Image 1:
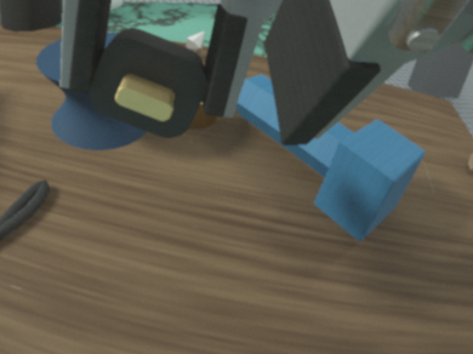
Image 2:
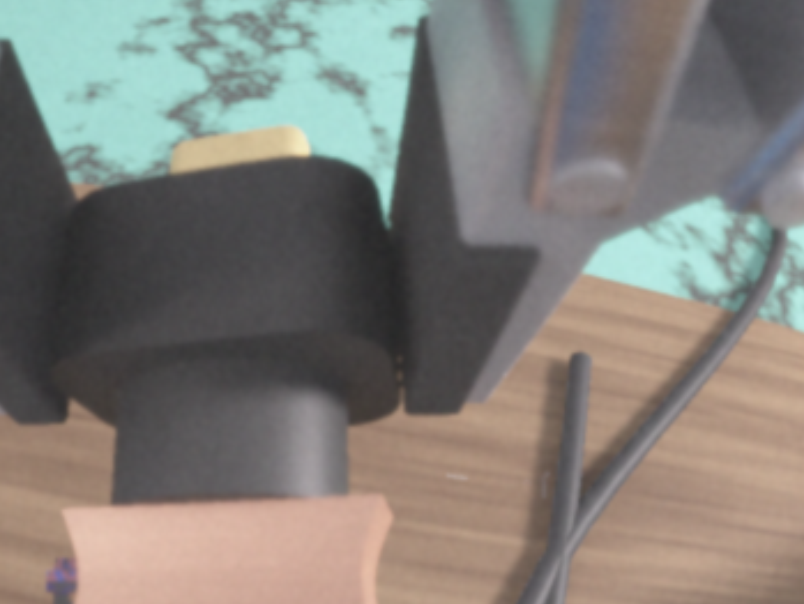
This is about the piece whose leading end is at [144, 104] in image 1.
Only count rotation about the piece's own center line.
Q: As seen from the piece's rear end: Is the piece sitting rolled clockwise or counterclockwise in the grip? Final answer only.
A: counterclockwise
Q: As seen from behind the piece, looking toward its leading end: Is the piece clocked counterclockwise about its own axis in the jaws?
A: yes
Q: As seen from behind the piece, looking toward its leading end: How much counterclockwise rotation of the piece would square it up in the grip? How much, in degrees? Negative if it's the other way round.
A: -12
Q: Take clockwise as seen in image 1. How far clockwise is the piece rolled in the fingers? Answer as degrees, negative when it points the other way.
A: 12
